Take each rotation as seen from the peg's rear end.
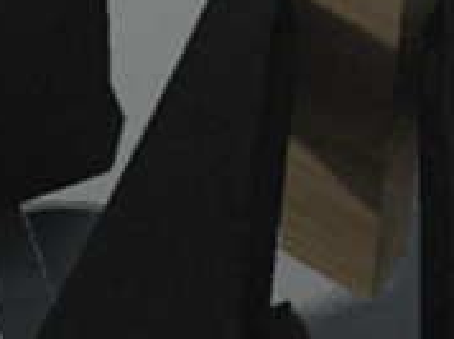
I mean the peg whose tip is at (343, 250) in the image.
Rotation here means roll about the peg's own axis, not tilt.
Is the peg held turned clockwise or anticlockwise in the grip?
clockwise

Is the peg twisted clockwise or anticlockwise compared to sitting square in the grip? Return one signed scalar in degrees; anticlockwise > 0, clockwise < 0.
-30.2
